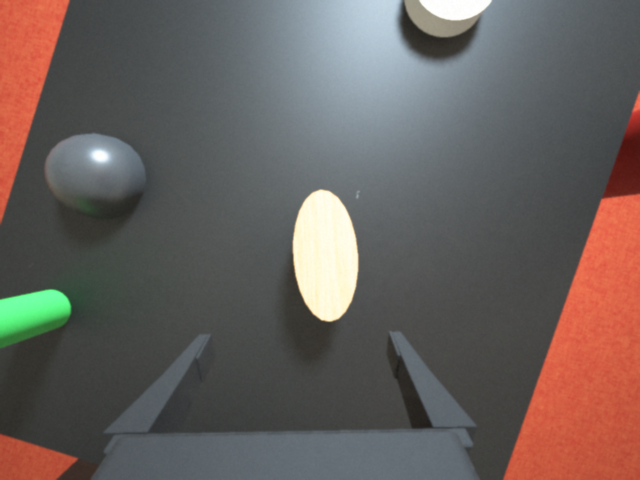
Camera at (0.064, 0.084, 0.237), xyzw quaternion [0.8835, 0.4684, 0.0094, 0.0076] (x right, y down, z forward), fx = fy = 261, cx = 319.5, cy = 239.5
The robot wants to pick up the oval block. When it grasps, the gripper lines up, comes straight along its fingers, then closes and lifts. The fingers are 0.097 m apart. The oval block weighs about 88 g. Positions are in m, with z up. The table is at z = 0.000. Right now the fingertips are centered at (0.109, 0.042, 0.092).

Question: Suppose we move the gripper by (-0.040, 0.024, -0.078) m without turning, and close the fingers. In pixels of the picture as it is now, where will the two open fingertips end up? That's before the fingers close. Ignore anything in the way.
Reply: (246, 252) and (360, 251)

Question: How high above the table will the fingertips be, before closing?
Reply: 0.014 m

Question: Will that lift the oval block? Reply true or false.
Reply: true

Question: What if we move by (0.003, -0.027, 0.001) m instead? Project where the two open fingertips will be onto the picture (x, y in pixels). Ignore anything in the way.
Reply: (177, 377) and (351, 374)

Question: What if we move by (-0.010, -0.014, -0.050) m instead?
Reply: (217, 315) and (346, 313)

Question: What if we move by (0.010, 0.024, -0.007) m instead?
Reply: (261, 330) and (427, 328)

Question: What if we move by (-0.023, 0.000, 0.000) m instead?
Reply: (189, 310) and (364, 308)

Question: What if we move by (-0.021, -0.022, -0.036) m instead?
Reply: (191, 315) and (331, 313)

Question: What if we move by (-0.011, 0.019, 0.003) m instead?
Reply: (229, 310) and (406, 308)

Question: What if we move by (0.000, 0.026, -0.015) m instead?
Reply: (258, 310) and (415, 308)
